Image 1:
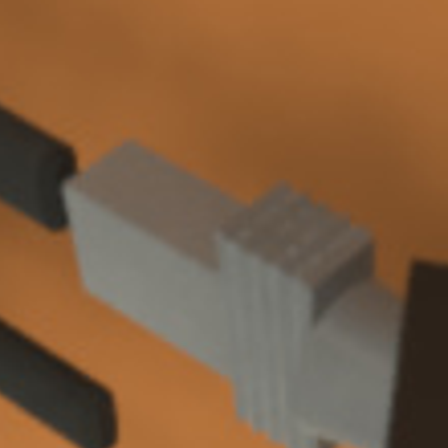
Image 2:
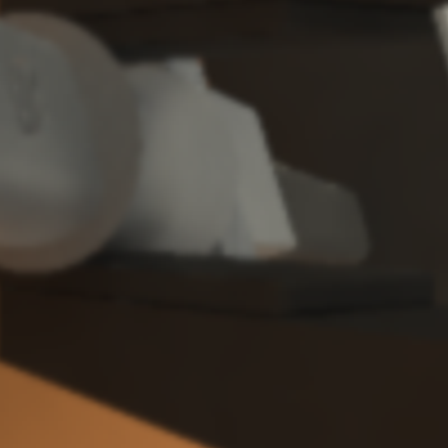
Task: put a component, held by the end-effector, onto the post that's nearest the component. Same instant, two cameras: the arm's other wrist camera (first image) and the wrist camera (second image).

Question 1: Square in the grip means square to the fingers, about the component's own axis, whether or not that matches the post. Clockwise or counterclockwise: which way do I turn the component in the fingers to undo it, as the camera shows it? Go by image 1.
clockwise
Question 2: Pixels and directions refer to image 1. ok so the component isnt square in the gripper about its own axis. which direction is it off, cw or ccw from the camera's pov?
ccw
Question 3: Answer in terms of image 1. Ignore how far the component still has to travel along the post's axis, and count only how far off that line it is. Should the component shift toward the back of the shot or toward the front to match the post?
Toward the front
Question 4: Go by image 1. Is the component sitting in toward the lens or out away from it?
out
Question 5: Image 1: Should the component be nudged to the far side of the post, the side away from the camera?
No
